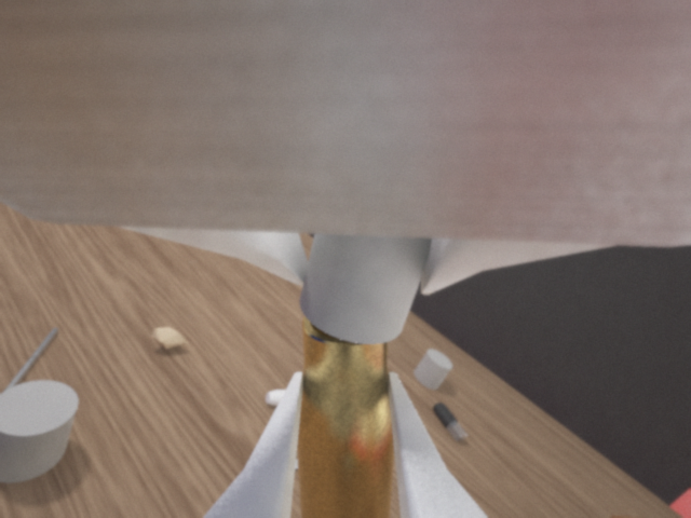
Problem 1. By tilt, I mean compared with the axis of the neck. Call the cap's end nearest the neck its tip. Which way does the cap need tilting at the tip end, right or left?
Right
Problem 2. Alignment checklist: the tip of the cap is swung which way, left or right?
left
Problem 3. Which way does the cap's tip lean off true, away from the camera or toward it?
Away
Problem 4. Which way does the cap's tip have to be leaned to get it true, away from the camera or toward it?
Toward
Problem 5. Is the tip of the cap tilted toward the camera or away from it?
away
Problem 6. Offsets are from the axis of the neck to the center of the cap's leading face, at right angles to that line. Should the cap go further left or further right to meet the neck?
left
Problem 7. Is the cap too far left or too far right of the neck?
right
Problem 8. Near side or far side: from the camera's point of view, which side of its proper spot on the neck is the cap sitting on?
Near side
